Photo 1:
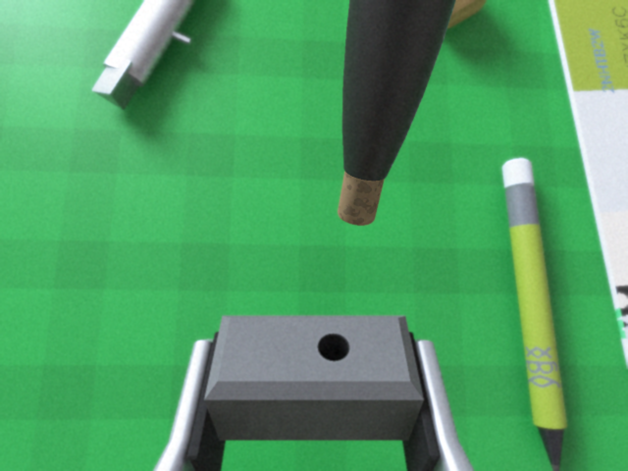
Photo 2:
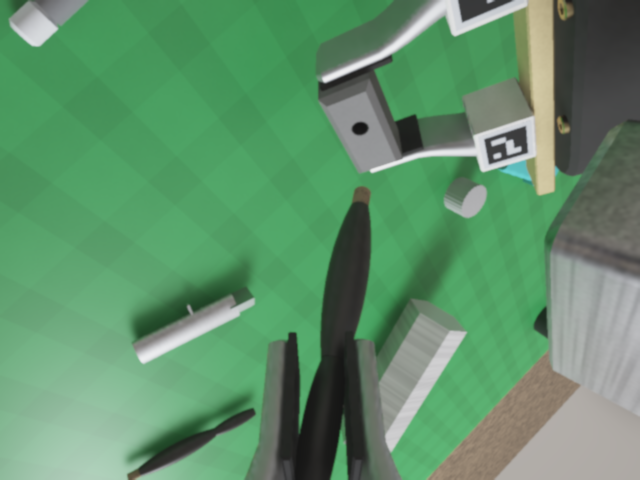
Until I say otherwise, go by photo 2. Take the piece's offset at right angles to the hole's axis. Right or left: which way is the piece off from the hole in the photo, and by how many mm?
Left, 1 mm
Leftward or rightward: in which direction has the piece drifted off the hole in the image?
Leftward
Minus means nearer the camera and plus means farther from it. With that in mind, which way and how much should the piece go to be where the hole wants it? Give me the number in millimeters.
+2 mm
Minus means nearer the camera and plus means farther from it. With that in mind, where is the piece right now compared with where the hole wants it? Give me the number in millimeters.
-2 mm
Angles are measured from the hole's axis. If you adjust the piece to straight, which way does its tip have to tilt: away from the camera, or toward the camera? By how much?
Toward the camera, 4 degrees
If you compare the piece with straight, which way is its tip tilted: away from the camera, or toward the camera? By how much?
Away from the camera, 4 degrees
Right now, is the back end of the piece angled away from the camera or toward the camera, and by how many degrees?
Toward the camera, 4 degrees
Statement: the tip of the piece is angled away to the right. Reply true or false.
true
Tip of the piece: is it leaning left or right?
Right.
